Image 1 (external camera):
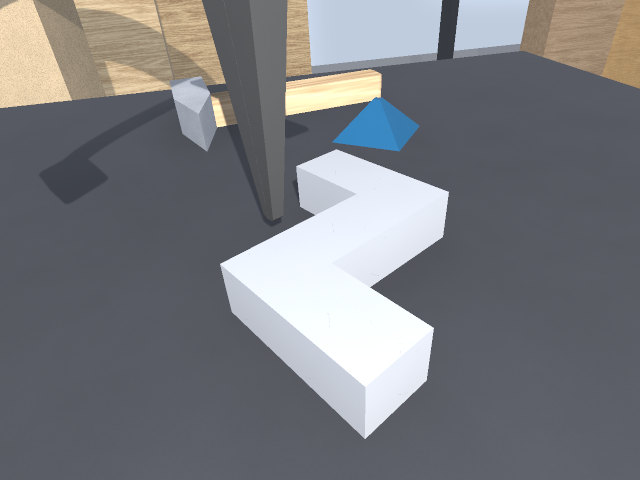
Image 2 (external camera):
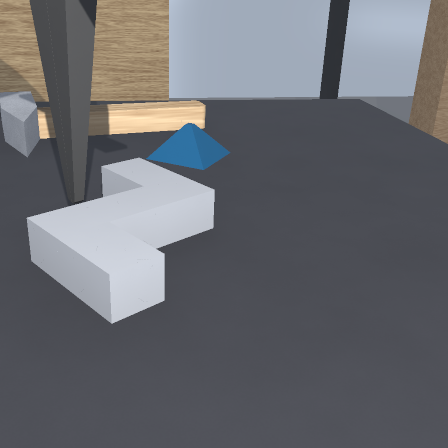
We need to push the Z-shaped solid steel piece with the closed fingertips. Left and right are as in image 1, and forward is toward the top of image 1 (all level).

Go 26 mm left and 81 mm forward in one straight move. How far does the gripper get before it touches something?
All the way
